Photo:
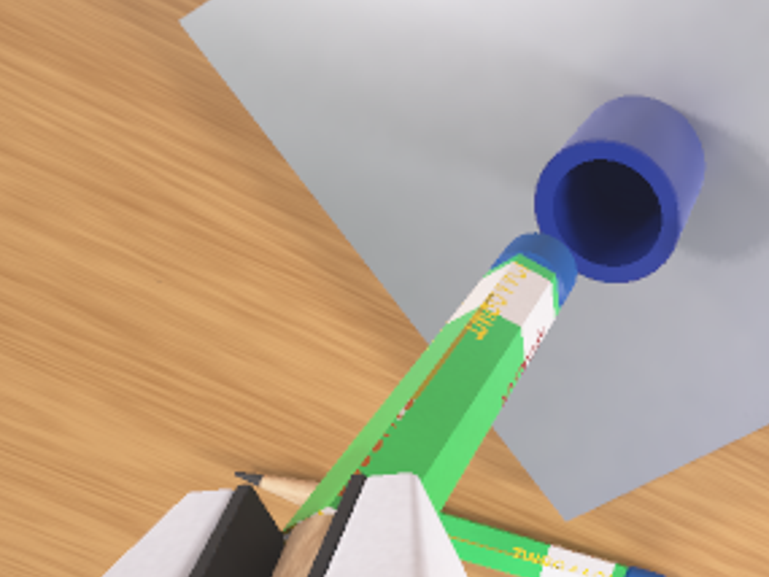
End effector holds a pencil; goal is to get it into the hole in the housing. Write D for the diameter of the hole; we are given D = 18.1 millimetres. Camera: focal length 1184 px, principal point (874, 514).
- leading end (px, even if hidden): (541, 266)
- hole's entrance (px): (607, 214)
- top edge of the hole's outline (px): (601, 159)
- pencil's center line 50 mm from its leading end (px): (430, 427)
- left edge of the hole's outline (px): (553, 214)
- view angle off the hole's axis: 21°
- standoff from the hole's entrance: 34.6 mm
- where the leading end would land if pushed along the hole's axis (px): (591, 195)

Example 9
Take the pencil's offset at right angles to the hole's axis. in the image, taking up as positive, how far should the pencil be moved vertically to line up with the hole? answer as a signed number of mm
-3.2 mm
